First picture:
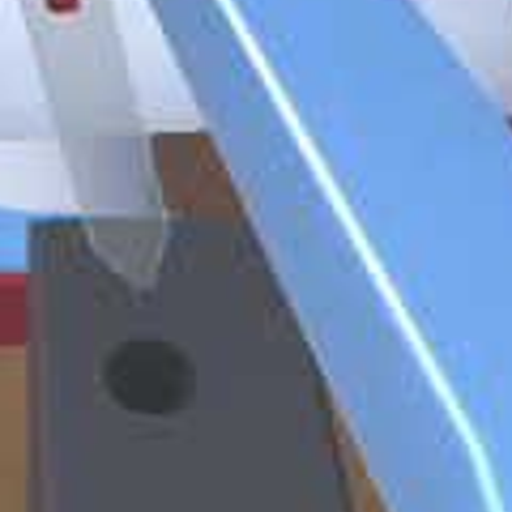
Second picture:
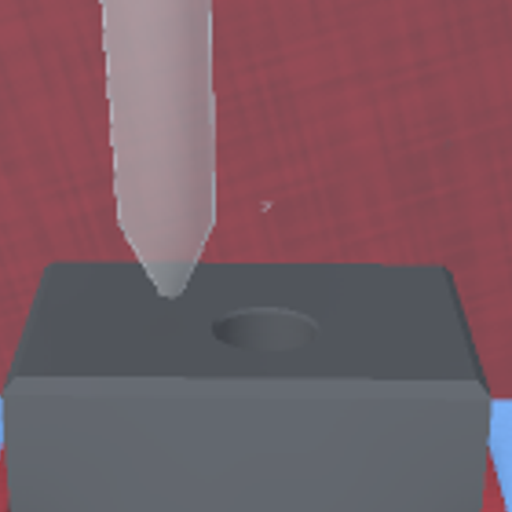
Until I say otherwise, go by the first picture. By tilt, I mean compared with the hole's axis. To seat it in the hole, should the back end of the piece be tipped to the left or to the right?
right
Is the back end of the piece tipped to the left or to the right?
left
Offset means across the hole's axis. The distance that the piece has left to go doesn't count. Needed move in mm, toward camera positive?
8.2 mm
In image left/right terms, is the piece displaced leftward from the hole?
Yes
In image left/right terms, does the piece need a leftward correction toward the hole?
No
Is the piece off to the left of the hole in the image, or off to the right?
It's off to the left.
